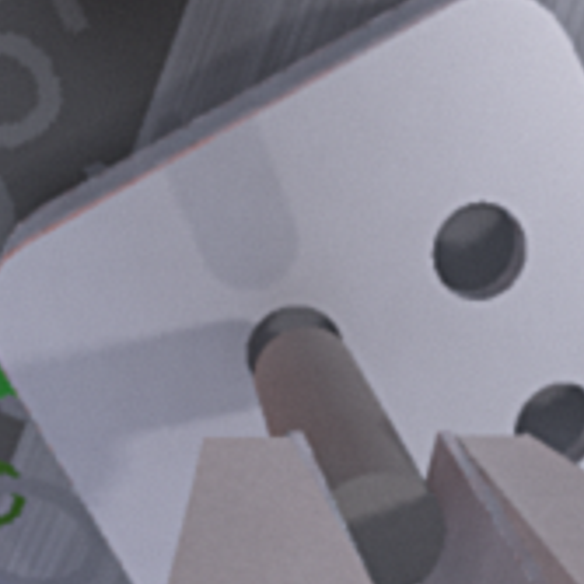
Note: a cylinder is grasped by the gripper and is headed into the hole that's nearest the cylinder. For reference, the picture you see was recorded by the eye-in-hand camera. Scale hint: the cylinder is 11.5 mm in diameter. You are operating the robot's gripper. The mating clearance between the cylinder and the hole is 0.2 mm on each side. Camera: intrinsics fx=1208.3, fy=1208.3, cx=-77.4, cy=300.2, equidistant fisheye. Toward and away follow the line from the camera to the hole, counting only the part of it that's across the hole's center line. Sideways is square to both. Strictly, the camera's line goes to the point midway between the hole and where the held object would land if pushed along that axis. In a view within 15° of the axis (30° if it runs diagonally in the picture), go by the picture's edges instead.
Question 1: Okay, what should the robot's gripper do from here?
It's lined up and straight, so slide it straight in.
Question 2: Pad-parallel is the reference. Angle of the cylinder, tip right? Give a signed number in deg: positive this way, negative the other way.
+8.3
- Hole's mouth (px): (295,354)
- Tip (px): (305,376)
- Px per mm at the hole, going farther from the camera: 8.1
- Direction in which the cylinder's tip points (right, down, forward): [0.16, -0.25, 0.95]
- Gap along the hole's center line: 8.8 mm
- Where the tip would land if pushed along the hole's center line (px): (294,353)
